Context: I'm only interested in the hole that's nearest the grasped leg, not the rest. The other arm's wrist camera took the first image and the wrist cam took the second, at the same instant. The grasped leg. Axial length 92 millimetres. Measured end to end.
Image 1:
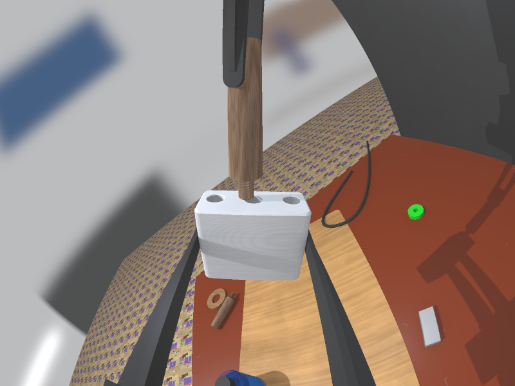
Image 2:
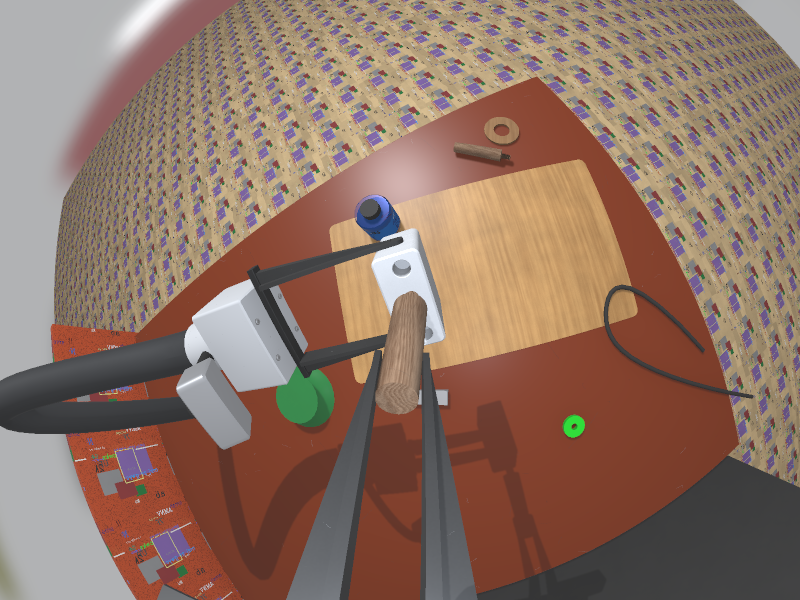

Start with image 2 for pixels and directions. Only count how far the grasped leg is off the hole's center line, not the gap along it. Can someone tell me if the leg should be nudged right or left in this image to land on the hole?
It should be nudged right.
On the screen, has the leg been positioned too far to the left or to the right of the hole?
It has been positioned too far to the left.
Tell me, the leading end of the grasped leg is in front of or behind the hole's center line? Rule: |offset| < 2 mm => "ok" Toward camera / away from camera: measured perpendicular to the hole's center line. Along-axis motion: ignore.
in front
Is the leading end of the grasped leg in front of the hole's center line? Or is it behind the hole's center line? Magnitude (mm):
in front, 4.4 mm
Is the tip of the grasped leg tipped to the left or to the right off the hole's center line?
right
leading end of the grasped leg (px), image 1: (246, 196)
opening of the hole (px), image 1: (253, 199)
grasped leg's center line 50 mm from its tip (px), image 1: (245, 115)
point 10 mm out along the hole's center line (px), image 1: (253, 184)
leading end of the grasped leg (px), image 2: (411, 297)
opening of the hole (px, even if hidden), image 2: (413, 303)
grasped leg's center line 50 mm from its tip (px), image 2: (405, 341)
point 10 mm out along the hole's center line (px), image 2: (413, 310)
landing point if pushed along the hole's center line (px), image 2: (411, 296)
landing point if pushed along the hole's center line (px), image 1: (246, 198)
